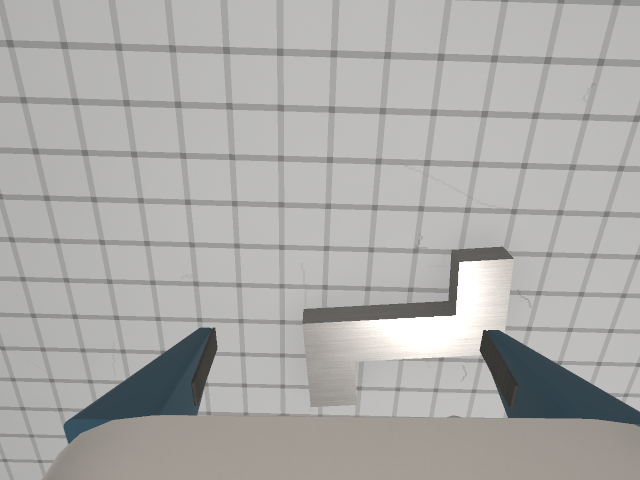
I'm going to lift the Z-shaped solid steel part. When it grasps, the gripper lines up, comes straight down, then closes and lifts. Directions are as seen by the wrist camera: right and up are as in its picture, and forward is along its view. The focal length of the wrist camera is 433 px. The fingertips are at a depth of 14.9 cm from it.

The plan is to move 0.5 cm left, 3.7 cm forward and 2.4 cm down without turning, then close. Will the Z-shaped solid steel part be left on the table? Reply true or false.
false

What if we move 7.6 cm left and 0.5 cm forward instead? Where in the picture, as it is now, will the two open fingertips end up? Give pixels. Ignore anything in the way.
(7, 334) and (263, 336)

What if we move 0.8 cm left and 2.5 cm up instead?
(193, 264) and (458, 266)

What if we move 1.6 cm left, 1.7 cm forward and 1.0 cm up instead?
(185, 302) and (423, 304)

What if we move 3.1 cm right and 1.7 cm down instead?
(305, 386) and (569, 388)
